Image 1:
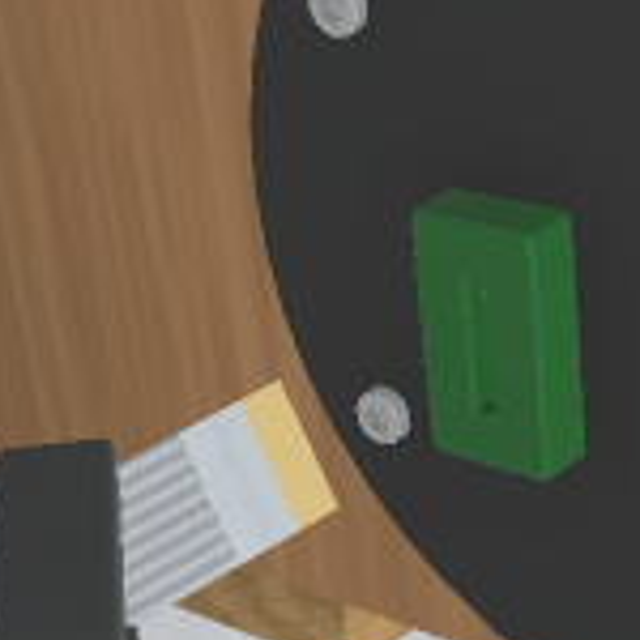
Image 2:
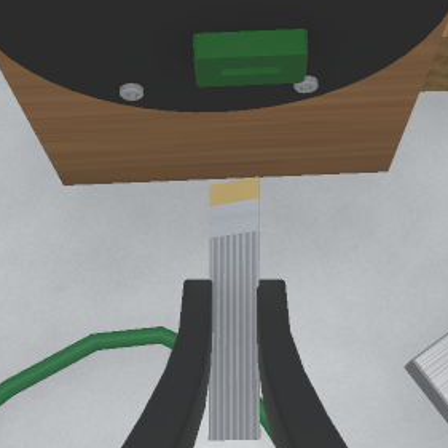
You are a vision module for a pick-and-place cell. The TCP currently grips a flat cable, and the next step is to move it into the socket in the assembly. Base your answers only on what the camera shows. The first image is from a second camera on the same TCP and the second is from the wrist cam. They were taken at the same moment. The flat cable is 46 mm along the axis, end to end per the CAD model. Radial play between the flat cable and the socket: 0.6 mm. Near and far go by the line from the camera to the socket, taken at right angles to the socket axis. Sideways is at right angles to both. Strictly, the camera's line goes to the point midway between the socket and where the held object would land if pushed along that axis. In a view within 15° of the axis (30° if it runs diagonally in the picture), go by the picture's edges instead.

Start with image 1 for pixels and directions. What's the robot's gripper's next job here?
Swing the flat cable's back end 3.5° toward the bottom of the picture, pivoting on its leading end. Twist it 28.3° clockwise, as seen from its back end. Move the flat cable 1.2 mm toward the bottom of the picture and 5.1 mm away from the viewer. Then guide it straight in.
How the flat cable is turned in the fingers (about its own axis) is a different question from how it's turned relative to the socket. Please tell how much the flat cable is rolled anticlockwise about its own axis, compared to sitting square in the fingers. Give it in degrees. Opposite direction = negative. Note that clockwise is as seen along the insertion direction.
29.1
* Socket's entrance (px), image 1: (478, 349)
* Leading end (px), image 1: (307, 444)
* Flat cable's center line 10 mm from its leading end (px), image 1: (206, 500)
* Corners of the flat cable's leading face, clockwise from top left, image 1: (275, 381), (279, 379), (338, 507), (335, 508)
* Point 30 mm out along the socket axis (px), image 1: (220, 522)
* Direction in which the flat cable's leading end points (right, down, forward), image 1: [0.74, -0.42, 0.52]
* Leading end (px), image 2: (234, 181)
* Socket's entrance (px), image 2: (250, 71)
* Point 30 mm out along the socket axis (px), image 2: (257, 220)
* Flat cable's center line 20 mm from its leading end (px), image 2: (234, 289)
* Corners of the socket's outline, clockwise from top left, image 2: (221, 70), (280, 67), (280, 72), (221, 74)
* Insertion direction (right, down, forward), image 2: [-0.04, -0.97, 0.24]
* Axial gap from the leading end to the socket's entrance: 23.6 mm
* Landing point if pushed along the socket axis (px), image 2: (229, 63)
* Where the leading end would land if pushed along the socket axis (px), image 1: (508, 310)
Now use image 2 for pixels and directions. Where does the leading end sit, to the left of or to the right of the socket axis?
Left
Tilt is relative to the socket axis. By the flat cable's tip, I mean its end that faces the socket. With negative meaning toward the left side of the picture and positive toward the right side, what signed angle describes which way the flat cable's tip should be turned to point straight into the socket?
-2.3°
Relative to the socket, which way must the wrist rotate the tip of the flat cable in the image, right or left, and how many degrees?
Left, 2.3 degrees
